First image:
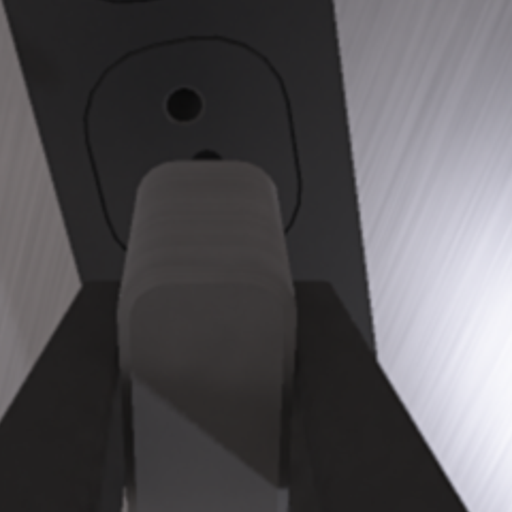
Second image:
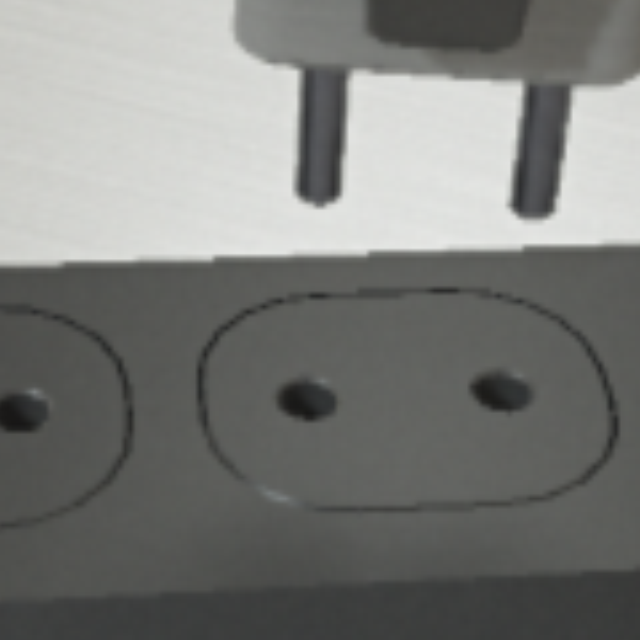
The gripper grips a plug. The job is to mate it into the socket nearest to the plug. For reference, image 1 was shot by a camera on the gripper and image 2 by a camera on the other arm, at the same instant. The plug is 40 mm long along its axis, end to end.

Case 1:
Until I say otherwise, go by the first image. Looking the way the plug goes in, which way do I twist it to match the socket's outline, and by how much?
Counterclockwise, 10.2°
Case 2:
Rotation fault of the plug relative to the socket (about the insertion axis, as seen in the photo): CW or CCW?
CW
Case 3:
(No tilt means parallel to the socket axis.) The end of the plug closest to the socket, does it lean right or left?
It leans right.
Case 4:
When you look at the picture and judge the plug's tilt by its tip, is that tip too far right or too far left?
The tip is too far right.
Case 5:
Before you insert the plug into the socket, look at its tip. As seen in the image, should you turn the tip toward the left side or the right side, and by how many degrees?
The left side, 4.5 degrees
